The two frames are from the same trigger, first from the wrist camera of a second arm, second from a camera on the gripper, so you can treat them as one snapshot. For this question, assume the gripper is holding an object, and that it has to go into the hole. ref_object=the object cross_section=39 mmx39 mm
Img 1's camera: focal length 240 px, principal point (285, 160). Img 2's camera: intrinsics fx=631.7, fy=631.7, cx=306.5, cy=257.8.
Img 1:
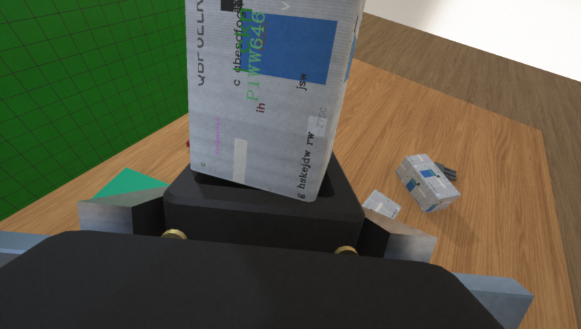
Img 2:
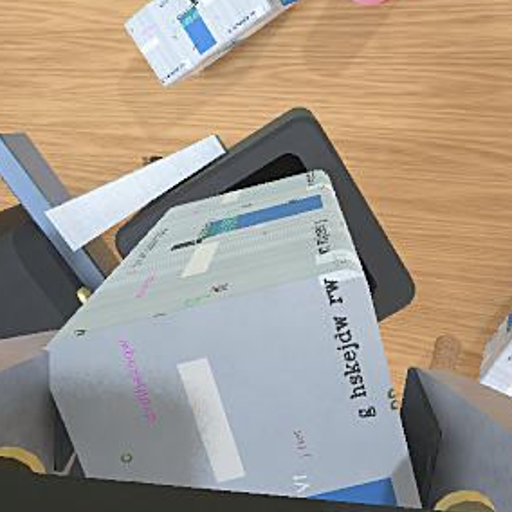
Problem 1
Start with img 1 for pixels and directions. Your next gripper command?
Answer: Turn the object 17° anticlockwise, as seen from its rear end. Then slide it straight in.
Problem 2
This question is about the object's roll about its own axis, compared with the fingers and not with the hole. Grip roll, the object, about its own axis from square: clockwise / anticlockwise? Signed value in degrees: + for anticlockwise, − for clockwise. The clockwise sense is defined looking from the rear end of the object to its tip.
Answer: 22
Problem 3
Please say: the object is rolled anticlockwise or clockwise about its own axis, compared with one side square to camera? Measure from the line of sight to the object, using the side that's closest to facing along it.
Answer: clockwise
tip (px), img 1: (270, 160)
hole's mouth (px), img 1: (269, 161)
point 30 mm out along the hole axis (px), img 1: (278, 71)
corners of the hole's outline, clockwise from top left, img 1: (224, 136), (318, 147), (337, 198), (190, 182)
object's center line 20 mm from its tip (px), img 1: (276, 103)
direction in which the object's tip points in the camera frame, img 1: [-0.13, 0.91, 0.40]
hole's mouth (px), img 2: (266, 265)
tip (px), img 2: (266, 267)
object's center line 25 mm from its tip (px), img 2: (262, 303)
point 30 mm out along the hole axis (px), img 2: (260, 309)
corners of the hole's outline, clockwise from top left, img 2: (146, 238), (293, 147), (381, 290), (241, 372)
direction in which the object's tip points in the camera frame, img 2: [-0.02, -0.28, 0.96]
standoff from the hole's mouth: 0.0 cm
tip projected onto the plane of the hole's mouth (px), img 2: (267, 266)
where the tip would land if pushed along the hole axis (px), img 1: (270, 161)
